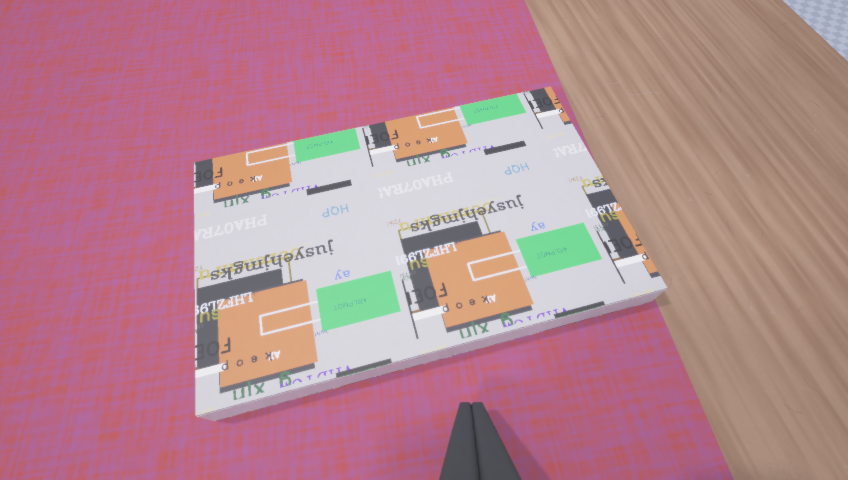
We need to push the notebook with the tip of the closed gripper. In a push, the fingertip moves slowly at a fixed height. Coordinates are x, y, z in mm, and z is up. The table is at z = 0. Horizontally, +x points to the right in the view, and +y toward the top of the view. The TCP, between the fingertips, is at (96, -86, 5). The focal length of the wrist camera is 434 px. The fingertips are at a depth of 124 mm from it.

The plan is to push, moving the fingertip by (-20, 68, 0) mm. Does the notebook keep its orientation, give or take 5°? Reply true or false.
true

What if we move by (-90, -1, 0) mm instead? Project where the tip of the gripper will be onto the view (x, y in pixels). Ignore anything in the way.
(158, 423)

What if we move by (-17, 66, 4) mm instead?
(414, 216)
